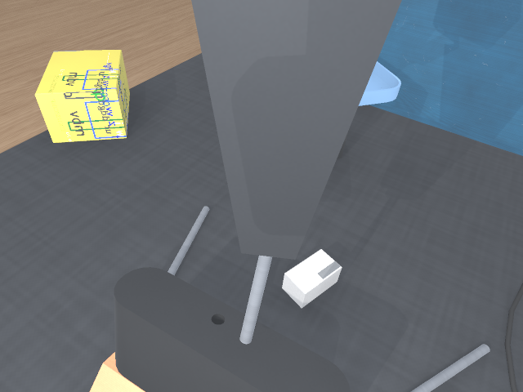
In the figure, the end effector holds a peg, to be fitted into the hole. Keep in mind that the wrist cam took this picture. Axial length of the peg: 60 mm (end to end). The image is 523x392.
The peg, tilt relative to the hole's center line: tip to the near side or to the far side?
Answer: Near side

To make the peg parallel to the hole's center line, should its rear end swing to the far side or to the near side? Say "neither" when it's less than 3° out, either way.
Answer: Near side

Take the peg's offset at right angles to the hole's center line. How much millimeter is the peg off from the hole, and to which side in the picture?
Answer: 11 mm to the right

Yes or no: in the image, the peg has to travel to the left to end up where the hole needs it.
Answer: Yes

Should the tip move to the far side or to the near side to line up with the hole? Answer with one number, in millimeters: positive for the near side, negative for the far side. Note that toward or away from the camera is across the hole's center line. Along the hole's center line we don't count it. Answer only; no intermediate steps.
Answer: -11

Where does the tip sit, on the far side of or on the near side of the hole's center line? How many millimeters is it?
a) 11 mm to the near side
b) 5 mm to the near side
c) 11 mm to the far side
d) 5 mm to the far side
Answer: a

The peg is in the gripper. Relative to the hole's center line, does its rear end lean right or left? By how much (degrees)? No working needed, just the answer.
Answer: 0.4° right
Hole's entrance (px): x=218, y=319
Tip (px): x=245, y=339
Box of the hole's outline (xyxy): [211, 313, 224, 324]
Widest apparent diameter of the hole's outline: 14 px
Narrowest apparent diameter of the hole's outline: 11 px
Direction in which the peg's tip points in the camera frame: [-0.20, 0.89, 0.41]
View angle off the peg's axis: 45.7°
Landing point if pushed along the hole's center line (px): x=243, y=348
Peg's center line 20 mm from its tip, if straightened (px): x=255, y=298
